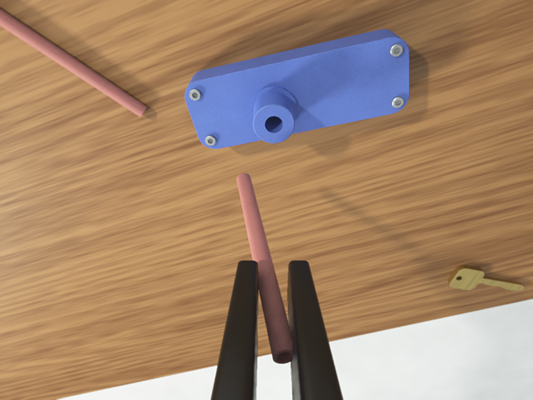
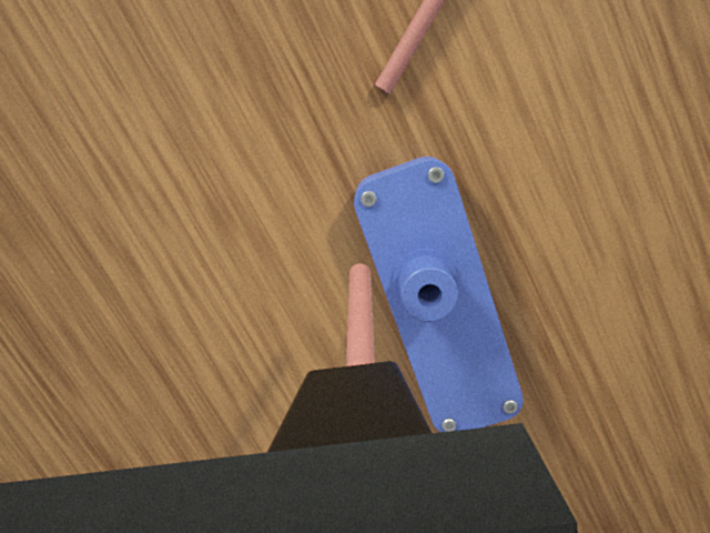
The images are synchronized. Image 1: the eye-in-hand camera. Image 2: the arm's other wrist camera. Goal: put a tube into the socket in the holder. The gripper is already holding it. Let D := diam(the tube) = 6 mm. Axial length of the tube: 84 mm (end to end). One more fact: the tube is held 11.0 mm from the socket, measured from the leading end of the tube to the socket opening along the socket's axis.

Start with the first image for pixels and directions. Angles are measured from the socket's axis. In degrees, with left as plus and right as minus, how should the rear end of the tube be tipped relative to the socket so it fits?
+10°
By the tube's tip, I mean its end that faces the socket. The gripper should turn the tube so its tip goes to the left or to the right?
So the tip goes to the right.
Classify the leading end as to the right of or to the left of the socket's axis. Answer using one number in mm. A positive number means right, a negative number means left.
-11.9
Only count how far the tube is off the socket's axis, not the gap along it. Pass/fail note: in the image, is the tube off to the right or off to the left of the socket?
Off to the left
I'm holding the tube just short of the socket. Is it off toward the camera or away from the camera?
It's off away from the camera.
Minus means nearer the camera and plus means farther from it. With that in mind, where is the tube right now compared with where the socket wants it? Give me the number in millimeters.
+20.4 mm
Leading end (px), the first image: (243, 179)
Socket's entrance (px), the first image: (273, 124)
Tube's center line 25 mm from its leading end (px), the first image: (251, 214)
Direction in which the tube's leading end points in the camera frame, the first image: [-0.17, -0.57, 0.81]
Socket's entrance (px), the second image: (429, 295)
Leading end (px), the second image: (360, 273)
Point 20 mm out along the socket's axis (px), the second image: (437, 318)
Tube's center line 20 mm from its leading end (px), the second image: (360, 307)
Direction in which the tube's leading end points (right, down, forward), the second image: [0.01, -0.42, 0.91]
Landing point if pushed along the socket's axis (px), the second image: (360, 263)
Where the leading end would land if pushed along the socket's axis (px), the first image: (244, 166)
